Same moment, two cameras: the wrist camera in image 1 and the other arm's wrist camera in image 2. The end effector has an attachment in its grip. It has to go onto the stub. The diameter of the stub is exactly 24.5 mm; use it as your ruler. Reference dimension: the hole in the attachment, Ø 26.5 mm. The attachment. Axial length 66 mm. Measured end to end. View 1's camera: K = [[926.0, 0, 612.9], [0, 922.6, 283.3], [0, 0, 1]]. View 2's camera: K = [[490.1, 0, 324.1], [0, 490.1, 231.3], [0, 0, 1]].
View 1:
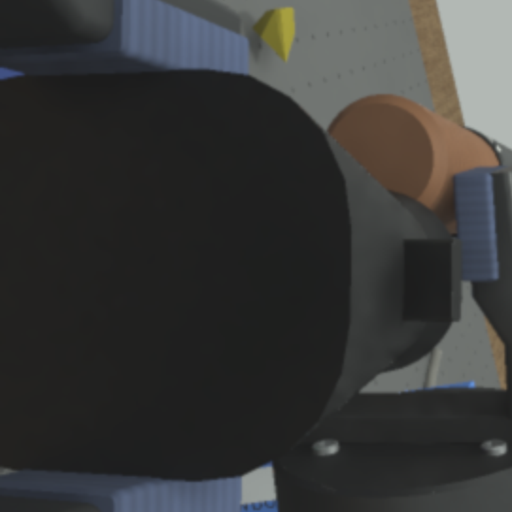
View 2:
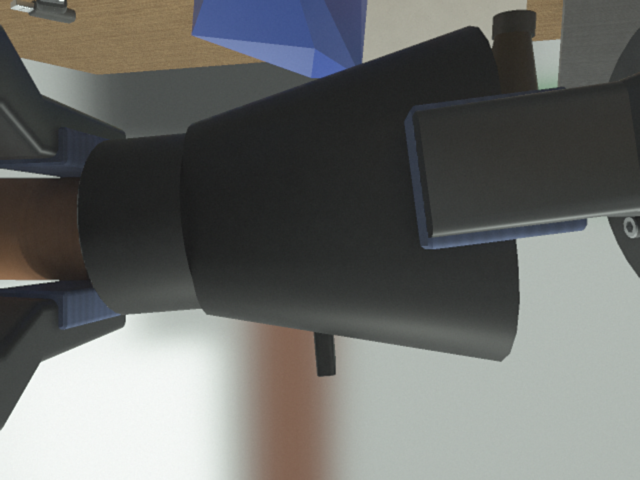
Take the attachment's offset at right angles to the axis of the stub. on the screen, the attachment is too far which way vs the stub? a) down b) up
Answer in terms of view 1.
a

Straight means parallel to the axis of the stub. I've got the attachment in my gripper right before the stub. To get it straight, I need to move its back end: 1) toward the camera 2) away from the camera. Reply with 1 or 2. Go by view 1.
1

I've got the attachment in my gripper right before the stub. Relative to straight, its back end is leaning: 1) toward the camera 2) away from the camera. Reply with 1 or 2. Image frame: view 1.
2

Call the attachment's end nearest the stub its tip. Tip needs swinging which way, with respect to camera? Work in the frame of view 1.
Away from the camera.

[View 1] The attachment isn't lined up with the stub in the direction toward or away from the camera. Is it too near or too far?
Too near

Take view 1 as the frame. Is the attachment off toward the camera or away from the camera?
toward the camera

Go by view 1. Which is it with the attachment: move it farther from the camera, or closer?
Move it farther from the camera, 3.1 mm.
